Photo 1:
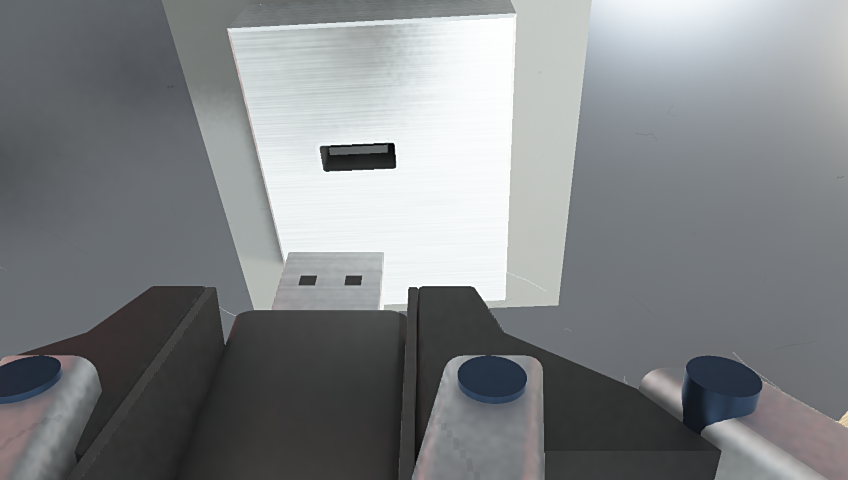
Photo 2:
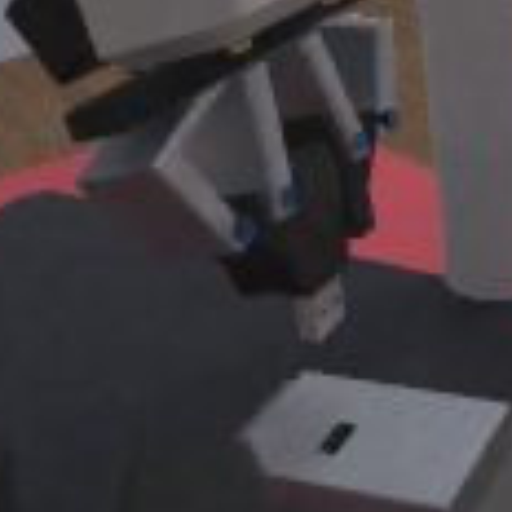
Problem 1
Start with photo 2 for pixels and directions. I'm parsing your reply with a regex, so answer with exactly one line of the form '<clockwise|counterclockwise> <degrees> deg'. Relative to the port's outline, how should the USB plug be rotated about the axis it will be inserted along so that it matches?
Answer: counterclockwise 3 deg

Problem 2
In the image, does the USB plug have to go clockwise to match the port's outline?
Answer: No.

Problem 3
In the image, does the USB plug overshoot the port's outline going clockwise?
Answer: Yes.
